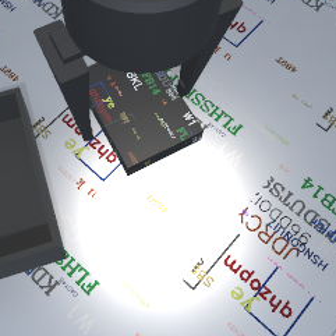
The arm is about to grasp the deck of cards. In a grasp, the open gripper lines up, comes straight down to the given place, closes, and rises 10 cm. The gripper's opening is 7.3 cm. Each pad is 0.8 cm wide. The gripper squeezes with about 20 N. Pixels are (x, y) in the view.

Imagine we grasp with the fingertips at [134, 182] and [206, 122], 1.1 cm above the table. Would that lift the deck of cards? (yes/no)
no
